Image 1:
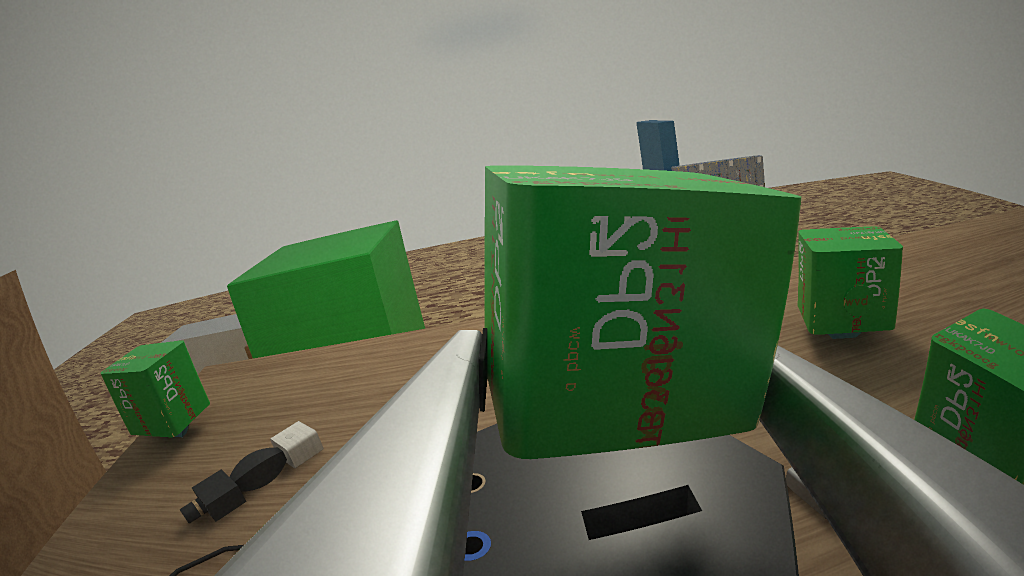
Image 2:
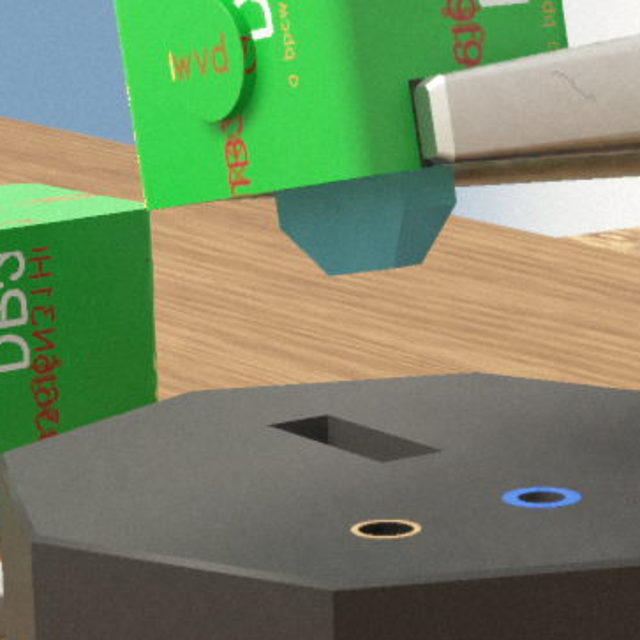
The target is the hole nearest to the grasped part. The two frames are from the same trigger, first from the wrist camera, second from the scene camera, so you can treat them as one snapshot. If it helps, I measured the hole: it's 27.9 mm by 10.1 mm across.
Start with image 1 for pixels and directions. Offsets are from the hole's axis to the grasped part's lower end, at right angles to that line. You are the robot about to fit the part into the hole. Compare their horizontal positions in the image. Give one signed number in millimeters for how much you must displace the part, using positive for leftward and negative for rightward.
-7 mm

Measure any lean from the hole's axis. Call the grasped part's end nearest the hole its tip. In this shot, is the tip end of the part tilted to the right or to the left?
It's tilted to the left.

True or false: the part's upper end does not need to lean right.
true

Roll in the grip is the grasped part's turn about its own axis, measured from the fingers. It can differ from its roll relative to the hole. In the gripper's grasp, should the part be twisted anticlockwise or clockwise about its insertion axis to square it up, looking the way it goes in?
Clockwise

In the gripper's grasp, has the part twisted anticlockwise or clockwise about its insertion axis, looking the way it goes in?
Anticlockwise

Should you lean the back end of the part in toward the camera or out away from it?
toward

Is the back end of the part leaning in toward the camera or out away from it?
away

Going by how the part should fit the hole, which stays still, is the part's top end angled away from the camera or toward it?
The top end is angled 3 degrees away from the camera.

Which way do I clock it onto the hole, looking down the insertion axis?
Clockwise

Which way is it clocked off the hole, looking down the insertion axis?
Counterclockwise

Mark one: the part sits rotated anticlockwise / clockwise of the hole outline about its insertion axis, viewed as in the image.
anticlockwise
